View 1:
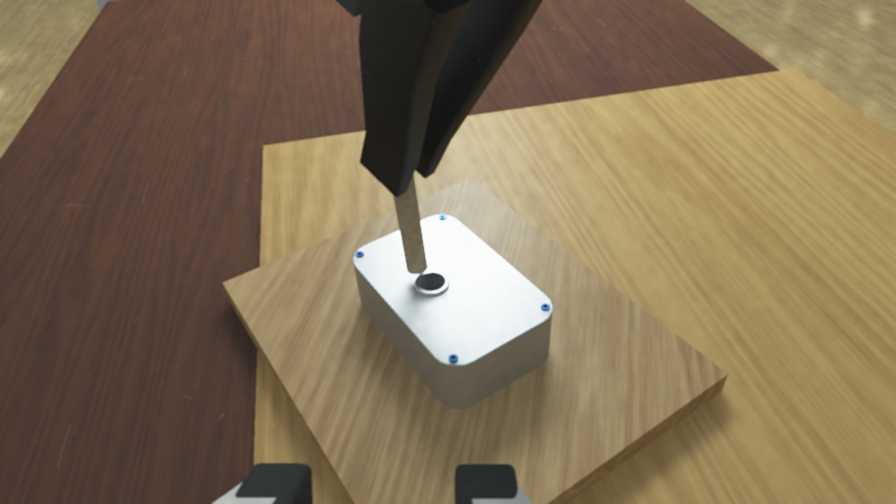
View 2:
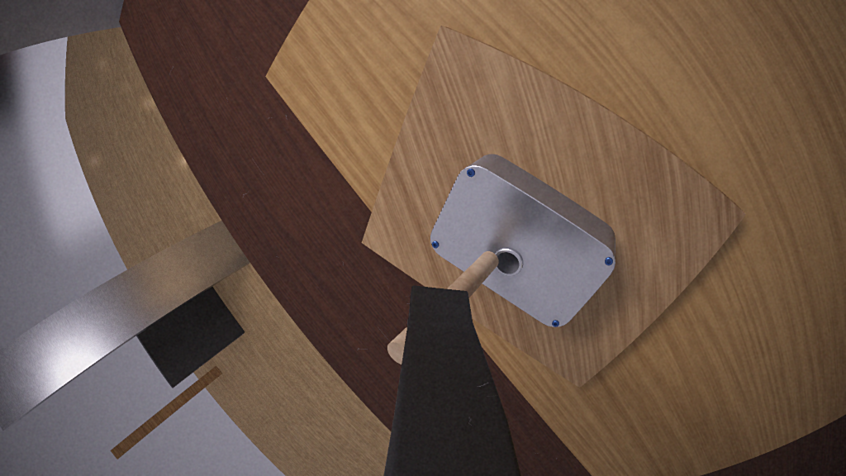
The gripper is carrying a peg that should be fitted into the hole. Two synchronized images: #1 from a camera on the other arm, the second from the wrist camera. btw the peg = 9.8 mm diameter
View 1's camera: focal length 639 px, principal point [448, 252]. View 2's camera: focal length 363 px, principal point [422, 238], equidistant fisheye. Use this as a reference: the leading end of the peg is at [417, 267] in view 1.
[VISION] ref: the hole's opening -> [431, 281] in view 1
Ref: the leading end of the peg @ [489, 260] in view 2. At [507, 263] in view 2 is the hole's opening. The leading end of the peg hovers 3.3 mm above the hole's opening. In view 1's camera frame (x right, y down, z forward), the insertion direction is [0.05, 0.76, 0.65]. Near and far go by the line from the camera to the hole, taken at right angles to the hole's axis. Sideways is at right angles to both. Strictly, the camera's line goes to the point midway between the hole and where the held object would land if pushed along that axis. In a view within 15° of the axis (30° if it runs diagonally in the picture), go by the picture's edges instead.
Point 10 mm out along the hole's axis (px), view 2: [501, 272]

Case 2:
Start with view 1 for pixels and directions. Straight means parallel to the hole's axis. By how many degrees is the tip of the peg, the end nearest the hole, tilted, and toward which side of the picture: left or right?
3° to the right

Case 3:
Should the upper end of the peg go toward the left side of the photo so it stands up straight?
No
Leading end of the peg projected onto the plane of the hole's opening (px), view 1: [417, 273]

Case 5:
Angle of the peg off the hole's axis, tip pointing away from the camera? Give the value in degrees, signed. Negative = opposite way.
-4

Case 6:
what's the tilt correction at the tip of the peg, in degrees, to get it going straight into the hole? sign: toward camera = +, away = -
-4°

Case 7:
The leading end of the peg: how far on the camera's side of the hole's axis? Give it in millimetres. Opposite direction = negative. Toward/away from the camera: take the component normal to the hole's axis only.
-6.5

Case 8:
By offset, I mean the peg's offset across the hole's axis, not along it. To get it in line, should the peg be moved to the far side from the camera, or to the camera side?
To the camera side, 6.5 mm.
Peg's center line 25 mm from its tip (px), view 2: [468, 282]

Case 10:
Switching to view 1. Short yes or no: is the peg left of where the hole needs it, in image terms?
Yes
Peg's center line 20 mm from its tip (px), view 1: [411, 231]
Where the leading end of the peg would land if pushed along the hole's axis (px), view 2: [491, 257]
